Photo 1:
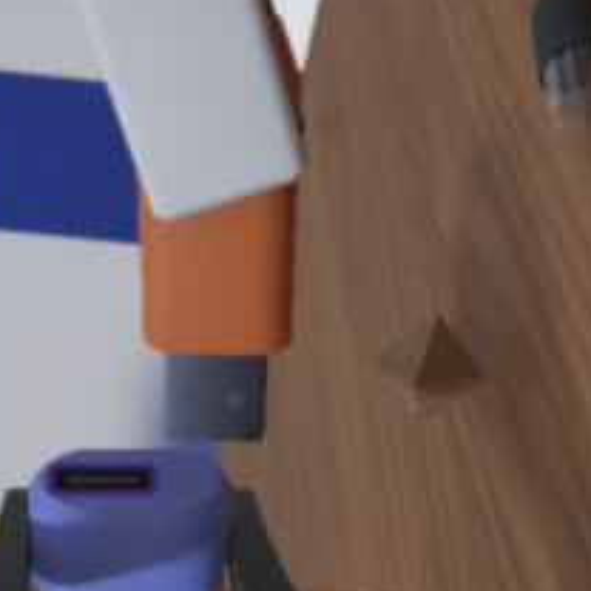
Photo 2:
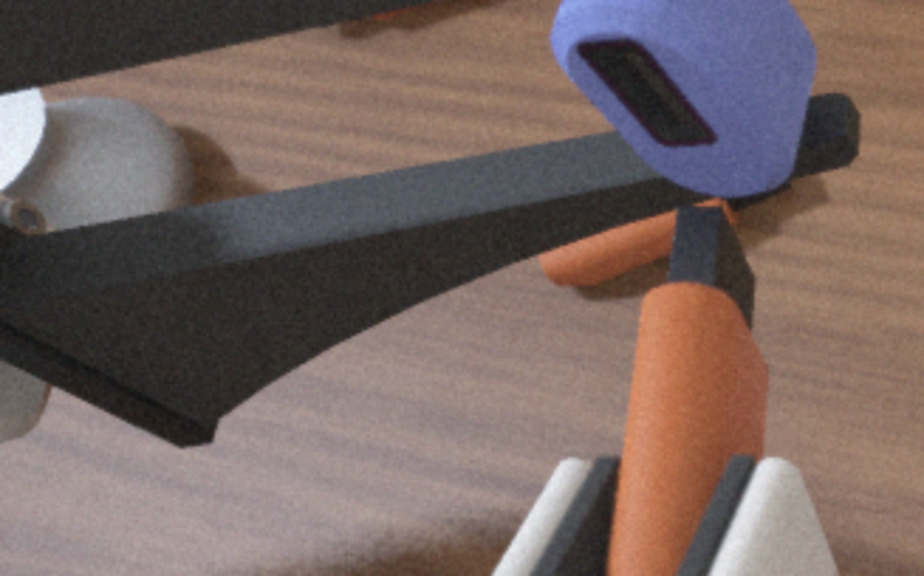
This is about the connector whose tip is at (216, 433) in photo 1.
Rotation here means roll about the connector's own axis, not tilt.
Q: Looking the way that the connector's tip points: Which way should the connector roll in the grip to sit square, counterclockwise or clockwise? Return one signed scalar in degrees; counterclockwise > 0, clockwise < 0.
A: 5

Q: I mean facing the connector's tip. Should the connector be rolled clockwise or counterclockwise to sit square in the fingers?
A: Clockwise
